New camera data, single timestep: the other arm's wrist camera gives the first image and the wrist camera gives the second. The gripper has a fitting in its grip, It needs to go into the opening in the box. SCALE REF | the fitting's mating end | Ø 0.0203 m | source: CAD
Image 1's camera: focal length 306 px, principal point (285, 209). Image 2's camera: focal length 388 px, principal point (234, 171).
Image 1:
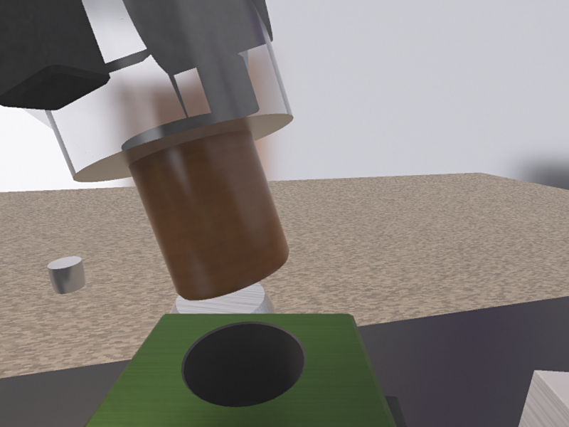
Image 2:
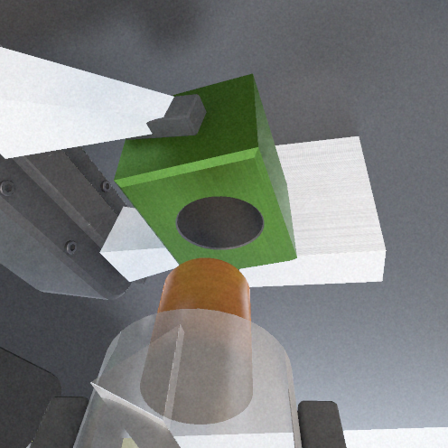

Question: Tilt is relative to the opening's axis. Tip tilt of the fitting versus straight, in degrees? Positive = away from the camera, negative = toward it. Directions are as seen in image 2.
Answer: +18°
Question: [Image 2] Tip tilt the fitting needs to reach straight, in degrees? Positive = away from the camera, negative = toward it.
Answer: -18°
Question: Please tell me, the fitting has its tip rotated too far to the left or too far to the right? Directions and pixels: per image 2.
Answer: Too far to the right.
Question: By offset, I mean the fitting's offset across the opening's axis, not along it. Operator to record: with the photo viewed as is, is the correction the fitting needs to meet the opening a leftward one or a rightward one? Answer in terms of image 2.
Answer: Rightward
